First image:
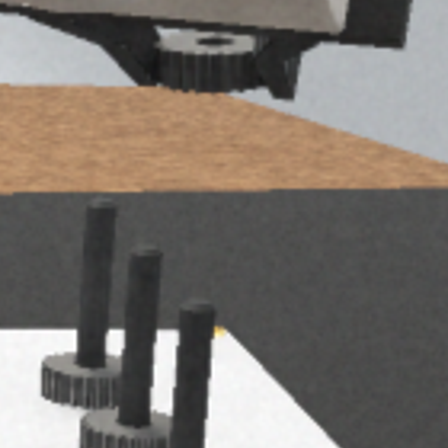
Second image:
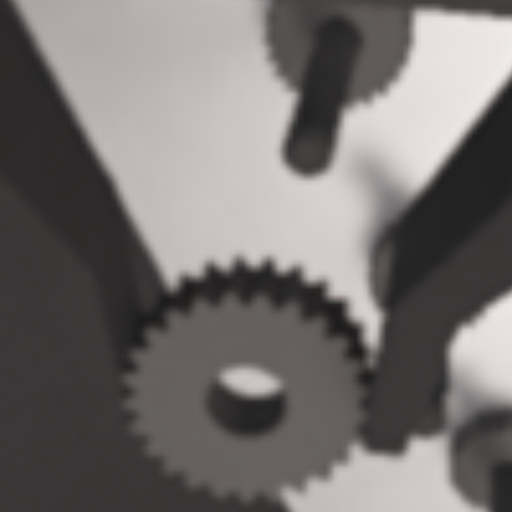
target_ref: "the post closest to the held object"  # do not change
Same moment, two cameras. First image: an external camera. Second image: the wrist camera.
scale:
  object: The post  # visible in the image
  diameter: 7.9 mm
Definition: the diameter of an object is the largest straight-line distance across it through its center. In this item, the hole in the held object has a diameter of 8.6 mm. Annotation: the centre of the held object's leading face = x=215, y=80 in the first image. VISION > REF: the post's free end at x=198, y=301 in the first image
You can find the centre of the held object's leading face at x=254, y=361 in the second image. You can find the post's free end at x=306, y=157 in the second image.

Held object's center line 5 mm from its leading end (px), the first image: x=215, y=57
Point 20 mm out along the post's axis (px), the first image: x=205, y=212
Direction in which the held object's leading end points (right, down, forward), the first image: [0.04, 0.94, 0.33]
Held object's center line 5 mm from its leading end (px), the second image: x=249, y=386
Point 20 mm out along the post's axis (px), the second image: x=287, y=227
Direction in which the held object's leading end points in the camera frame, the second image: [0.10, -0.58, 0.81]
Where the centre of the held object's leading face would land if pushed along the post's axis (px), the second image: x=307, y=158
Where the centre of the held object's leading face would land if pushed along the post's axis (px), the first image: x=197, y=301
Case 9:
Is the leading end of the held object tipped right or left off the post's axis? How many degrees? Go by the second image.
3° left
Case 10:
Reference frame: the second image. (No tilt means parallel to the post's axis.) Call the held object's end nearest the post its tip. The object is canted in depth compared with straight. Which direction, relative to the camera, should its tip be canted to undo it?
Toward the camera
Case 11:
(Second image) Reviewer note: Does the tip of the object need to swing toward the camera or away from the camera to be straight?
The tip needs to swing 5° toward the camera.
